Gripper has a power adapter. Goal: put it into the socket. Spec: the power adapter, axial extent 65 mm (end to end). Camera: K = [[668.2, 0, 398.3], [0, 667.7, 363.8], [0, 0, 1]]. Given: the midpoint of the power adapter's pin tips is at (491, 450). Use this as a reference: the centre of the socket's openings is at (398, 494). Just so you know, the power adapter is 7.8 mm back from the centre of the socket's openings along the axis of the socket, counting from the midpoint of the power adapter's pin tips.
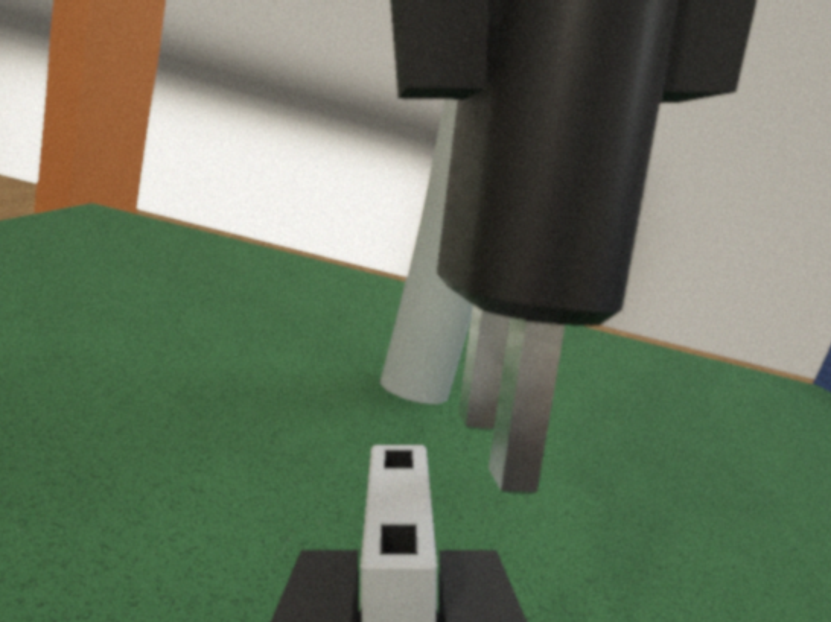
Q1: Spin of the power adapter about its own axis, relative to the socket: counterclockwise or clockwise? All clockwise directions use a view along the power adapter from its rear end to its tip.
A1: Counterclockwise
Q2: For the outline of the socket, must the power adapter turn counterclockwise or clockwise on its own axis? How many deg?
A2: Clockwise, 4°
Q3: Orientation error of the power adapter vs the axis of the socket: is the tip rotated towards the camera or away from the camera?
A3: Towards
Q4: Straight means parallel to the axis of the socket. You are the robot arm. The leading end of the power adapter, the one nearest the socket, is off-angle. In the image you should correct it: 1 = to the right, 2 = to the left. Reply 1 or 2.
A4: 1
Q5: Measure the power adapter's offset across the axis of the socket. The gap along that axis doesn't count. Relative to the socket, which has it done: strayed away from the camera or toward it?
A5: toward
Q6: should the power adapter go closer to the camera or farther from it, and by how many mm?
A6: farther from the camera, 2.0 mm
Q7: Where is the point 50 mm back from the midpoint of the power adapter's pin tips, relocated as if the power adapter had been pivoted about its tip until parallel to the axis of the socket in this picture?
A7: (510, 11)
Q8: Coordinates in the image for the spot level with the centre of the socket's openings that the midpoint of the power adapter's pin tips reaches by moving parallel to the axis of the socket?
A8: (488, 505)
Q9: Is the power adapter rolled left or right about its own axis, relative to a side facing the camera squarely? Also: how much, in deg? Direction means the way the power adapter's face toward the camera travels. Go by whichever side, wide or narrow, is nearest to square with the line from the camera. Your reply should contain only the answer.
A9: Right, 14°
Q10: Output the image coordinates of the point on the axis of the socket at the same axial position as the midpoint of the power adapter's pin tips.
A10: (398, 441)
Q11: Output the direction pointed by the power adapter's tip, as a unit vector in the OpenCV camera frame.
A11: [-0.11, 0.97, 0.20]
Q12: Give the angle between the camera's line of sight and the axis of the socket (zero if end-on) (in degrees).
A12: 62°
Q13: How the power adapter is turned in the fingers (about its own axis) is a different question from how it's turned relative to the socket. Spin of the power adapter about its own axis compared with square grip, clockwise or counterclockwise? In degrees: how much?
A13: 0°
